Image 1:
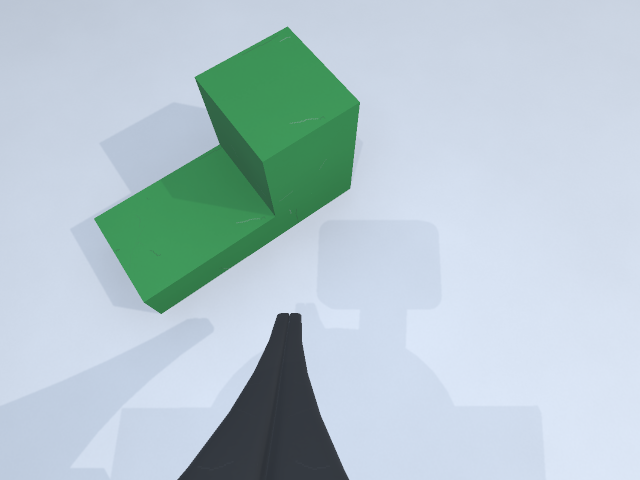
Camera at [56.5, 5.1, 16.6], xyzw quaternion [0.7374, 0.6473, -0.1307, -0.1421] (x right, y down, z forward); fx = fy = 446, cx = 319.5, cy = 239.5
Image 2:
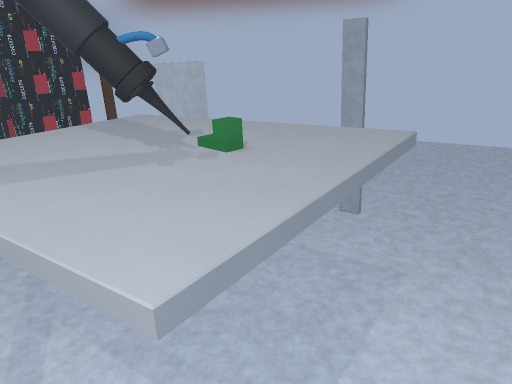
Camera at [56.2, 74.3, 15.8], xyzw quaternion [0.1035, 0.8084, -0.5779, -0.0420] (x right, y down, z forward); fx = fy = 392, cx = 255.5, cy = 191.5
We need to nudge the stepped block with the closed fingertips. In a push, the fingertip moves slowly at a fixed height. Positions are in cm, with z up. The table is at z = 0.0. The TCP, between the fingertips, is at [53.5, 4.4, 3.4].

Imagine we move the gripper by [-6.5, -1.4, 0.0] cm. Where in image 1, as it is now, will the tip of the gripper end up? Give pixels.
[229, 141]

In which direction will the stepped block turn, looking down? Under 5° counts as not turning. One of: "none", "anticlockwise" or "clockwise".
none

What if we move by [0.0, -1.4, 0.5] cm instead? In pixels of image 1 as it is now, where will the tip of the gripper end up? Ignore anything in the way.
[240, 322]
